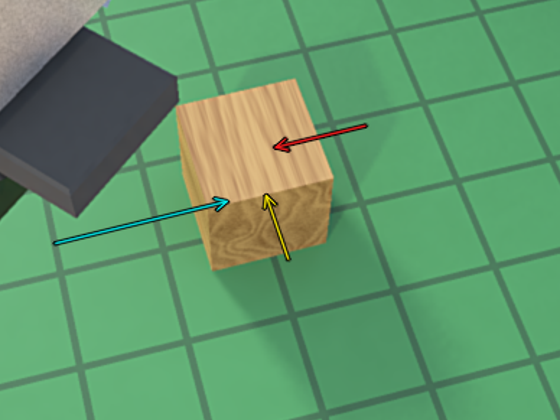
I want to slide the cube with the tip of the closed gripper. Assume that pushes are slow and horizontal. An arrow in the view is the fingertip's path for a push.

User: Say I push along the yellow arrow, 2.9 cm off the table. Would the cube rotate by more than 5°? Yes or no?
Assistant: No
